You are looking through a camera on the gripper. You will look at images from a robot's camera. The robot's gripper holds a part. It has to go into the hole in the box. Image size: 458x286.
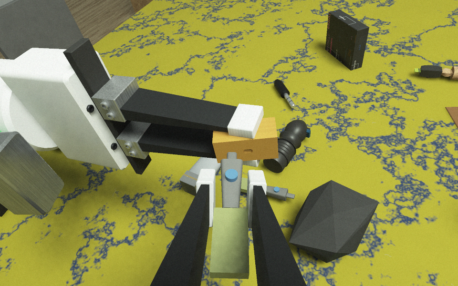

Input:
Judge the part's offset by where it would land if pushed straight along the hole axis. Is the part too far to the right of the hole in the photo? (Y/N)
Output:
N
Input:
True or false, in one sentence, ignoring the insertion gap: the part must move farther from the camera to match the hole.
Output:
True, it must move farther from the camera.
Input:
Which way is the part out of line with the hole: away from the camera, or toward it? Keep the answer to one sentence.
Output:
It is out of line toward the camera.
